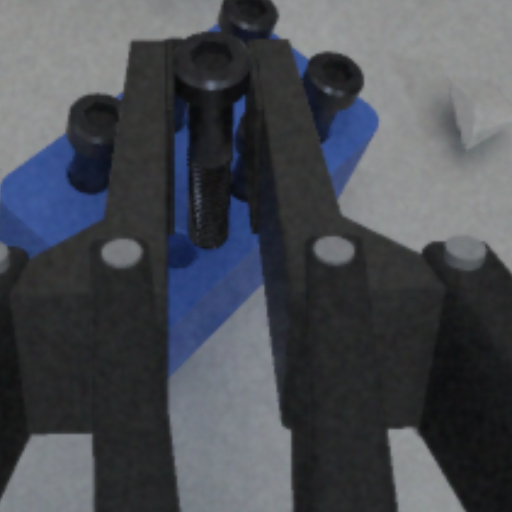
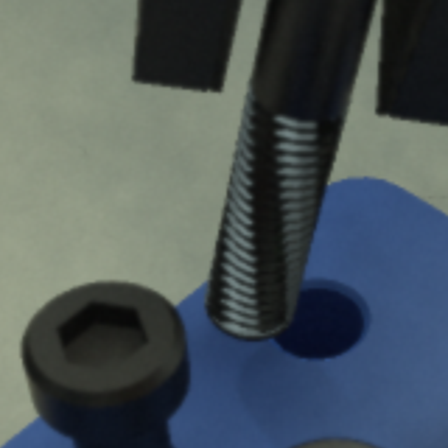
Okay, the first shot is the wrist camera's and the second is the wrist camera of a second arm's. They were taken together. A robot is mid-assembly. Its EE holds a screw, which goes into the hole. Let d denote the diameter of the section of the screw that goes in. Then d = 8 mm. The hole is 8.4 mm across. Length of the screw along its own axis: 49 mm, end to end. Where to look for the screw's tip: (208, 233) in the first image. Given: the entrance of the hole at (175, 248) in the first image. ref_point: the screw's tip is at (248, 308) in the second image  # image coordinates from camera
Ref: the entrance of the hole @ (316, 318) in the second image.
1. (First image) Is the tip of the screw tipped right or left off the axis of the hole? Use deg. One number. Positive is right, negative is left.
+12
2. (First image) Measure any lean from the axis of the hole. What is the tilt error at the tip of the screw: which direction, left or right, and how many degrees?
Right, 12°
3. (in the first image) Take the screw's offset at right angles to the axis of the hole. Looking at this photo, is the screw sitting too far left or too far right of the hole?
It's sitting too far right.
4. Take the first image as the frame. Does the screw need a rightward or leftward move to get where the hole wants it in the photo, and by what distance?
Leftward, 5.0 mm
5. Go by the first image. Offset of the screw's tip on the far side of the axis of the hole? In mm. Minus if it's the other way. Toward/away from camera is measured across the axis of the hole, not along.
+3.5
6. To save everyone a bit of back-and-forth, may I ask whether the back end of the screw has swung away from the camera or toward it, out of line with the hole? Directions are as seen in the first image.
Toward
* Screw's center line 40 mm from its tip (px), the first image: (210, 96)
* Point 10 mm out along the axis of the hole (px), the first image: (185, 219)
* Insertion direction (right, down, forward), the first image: [-0.21, 0.59, 0.78]
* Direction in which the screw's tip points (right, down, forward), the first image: [0.00, 0.60, 0.80]
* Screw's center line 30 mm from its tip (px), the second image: (310, 48)
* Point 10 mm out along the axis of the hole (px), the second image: (313, 242)
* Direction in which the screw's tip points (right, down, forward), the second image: [-0.19, 0.63, 0.75]
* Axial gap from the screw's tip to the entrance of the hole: 3.5 mm
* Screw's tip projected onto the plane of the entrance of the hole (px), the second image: (250, 334)
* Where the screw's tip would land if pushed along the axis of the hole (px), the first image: (204, 243)
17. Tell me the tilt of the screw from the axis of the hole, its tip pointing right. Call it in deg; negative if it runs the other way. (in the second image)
-12
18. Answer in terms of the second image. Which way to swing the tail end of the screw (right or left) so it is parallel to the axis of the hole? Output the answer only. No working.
Left
